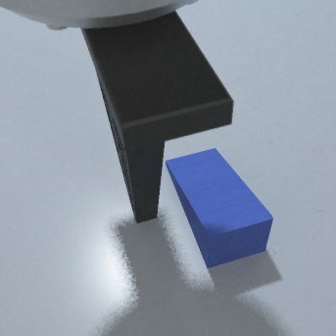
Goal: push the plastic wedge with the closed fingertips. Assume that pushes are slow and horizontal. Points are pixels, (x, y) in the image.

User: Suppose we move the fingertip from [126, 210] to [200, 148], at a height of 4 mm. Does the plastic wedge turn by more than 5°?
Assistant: Yes
